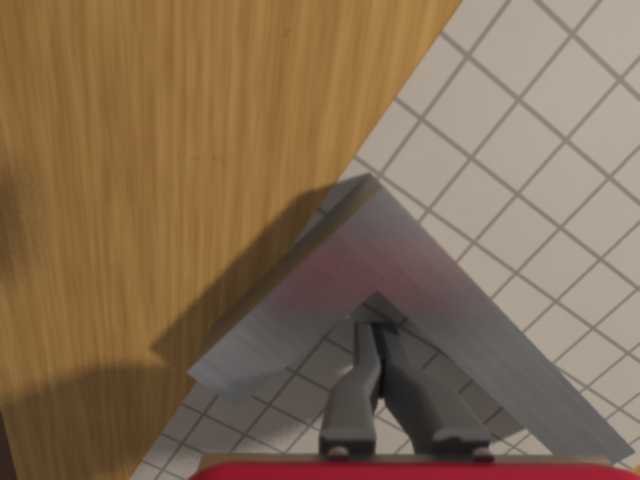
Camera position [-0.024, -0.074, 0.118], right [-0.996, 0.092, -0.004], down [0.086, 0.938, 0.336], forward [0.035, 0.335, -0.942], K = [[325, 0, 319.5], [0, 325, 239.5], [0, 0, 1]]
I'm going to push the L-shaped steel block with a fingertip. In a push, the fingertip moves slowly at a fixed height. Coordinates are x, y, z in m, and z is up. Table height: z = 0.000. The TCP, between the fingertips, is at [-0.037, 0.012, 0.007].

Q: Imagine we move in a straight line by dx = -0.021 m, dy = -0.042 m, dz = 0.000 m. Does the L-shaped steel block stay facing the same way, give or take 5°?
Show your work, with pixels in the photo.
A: The push goes from [372, 342] to [424, 240].
In the photo, it goes mostly up.
The center of mass is at [419, 327]. Projected to the push's height, it's at [414, 317].
The push's line passes left of the center of mass.
Pushing up, left of the center of mass, turns it clockwise.
Answer: No.

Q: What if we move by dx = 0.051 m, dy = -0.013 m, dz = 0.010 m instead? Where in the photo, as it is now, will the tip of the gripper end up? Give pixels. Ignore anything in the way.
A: [239, 339]
